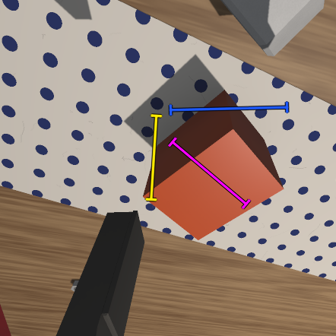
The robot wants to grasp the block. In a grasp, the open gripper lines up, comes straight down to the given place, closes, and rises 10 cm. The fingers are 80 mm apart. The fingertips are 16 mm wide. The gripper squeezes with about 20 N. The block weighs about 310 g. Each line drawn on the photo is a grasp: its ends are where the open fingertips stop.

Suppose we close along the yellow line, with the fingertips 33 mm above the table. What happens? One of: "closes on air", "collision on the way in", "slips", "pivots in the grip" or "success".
slips
